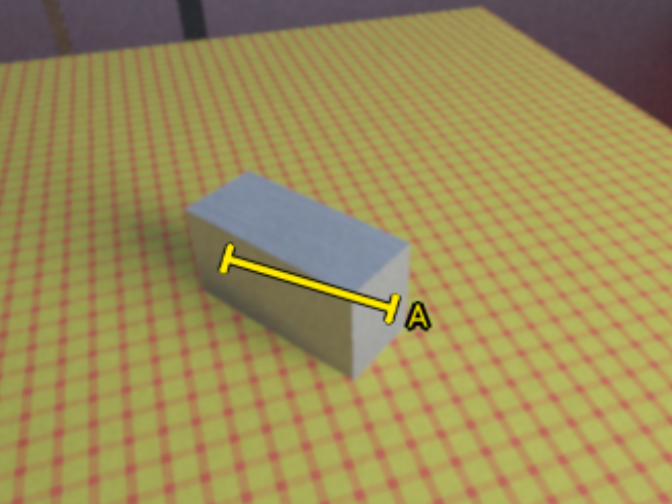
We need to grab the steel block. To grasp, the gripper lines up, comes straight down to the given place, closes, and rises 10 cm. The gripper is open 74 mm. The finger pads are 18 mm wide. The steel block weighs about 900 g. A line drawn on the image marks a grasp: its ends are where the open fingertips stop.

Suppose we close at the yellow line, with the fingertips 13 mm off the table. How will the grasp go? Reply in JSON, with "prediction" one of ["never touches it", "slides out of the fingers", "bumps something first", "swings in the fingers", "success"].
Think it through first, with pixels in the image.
Open fingertips: [226, 258] and [392, 308]
Way in: a finger hits the steel block at [228, 189].
Answer: {"prediction": "bumps something first"}
